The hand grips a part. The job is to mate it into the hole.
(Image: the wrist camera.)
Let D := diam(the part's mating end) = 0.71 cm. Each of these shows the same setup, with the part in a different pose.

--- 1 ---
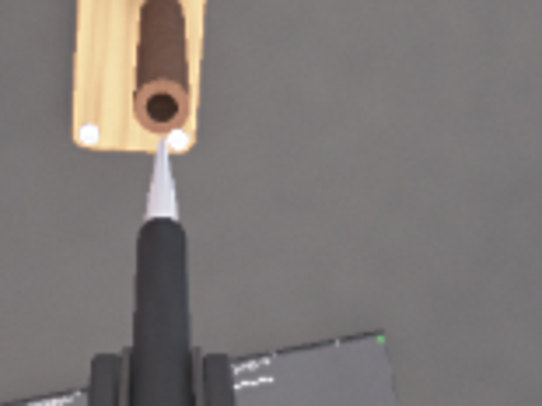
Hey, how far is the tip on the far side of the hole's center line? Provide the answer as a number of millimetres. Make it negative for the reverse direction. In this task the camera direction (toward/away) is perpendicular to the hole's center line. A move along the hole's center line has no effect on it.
0
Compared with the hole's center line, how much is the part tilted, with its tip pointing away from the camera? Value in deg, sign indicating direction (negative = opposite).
0

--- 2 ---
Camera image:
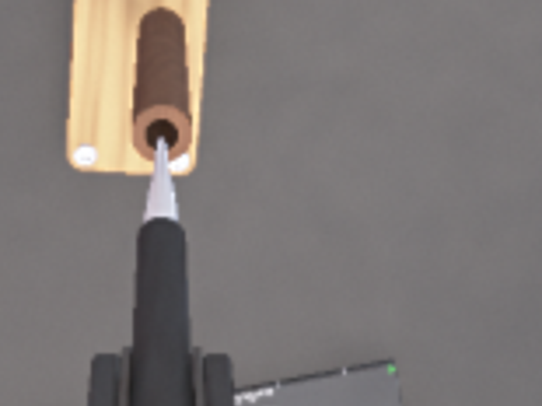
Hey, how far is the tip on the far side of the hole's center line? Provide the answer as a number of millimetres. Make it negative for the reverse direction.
0
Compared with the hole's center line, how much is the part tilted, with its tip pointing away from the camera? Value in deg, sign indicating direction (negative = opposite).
0

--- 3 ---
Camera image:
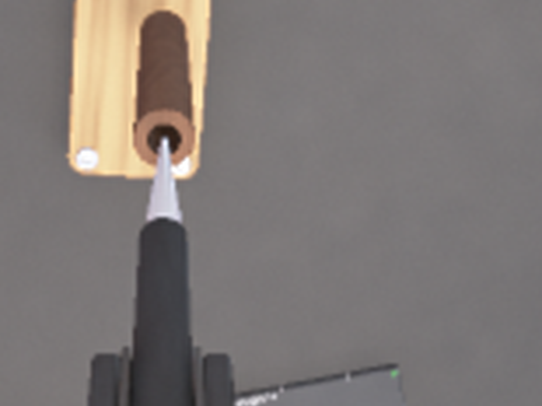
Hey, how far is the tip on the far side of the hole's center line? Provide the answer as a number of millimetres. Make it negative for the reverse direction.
0
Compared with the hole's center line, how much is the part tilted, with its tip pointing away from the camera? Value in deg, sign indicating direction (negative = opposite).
0

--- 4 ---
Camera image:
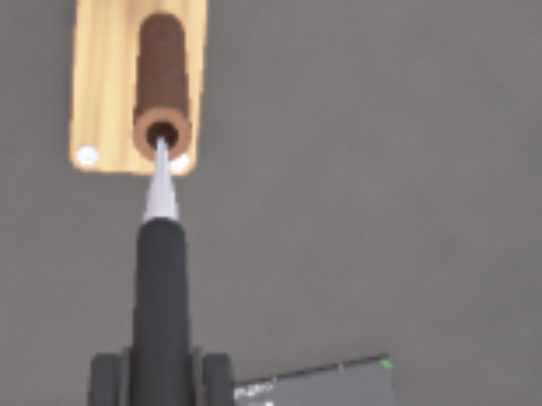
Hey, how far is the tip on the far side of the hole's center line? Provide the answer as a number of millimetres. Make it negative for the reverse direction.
-3
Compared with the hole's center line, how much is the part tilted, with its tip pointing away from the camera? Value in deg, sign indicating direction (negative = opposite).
0
